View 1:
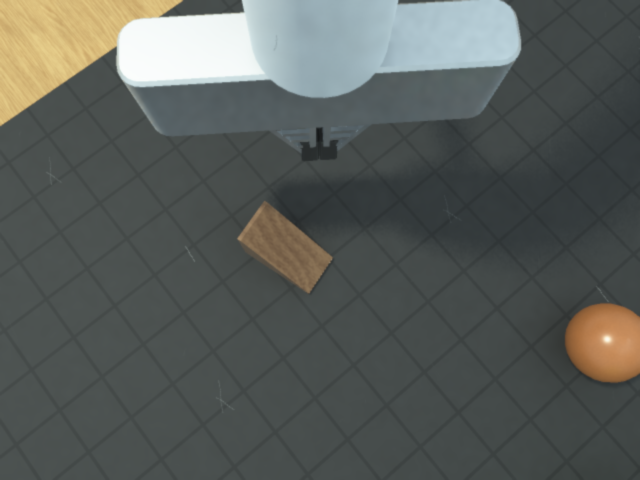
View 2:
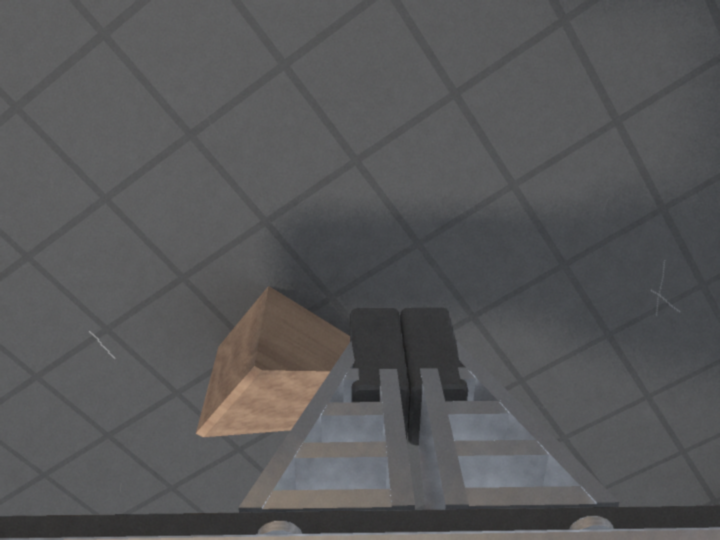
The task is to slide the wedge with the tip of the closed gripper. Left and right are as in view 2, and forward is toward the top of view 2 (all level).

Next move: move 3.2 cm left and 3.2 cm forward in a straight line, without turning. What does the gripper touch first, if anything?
Nothing
